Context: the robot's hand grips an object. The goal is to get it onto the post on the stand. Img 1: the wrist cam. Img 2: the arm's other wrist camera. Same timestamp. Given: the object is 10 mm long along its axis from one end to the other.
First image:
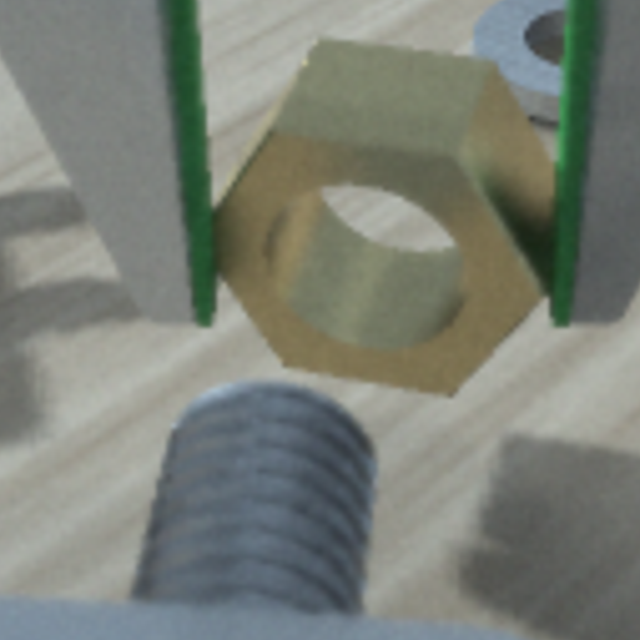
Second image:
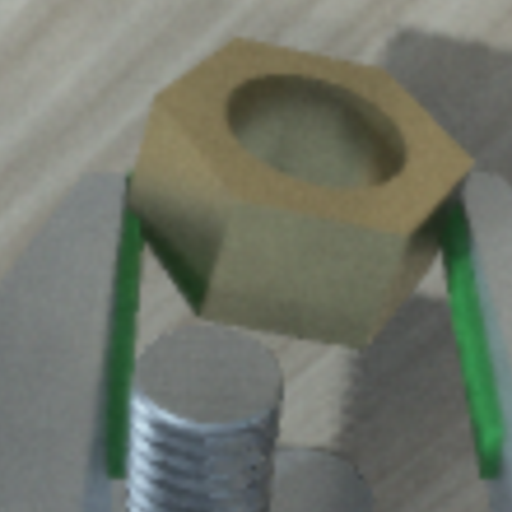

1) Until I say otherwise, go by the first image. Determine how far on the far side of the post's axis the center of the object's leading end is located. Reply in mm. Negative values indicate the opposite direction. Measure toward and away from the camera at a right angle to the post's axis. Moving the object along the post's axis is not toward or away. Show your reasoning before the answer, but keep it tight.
The first image: leading end at (364, 269), post at (273, 453)
The second image: leading end at (276, 245), post at (208, 372)
Let g be the gap along the axis, d the offset away from the first image's camera, and s the offset to the right in the first image
s ≈ 3.7 mm
In the first image it looks 11.8 mm out along the axis: 0.71 g - 0.71 d + 0.02 s = 11.8
In the second image it looks 9.2 mm out along the axis: 0.74 g + 0.66 d + 0.12 s = 9.2
Solving: g = 14.0 mm, d = -2.5 mm
So: -2.5
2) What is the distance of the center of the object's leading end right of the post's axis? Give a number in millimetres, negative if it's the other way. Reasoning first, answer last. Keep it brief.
Leading end at (364, 269), post at (273, 453)
Gap along the axis ≈ 14.1 mm
Pushed straight on, it lands at (344, 430)
Its miss has a component of 66.9 px right
Scale that way ≈ 18.28 px/mm
Offset = 66.9 / 18.28 = 3.7 mm
So: 3.7
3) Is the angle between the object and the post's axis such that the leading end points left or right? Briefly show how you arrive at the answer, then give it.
Leading end at (364, 269)
10 mm back along its center line: (403, 175)
If it were straight, that would be at (377, 175)
The difference has a component of 26.3 px right
At about 15.34 px/mm, that's 26.3 / 15.34 = 1.7 mm
Its back end leans asin(1.7 / 10) = 10° that way, so its leading end points left
So: left
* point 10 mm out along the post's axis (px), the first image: (293, 335)
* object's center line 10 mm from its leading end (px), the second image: (315, 131)
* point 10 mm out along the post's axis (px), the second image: (216, 269)
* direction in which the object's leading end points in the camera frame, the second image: [-0.25, 0.81, 0.54]
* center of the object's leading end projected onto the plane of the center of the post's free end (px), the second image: (260, 393)
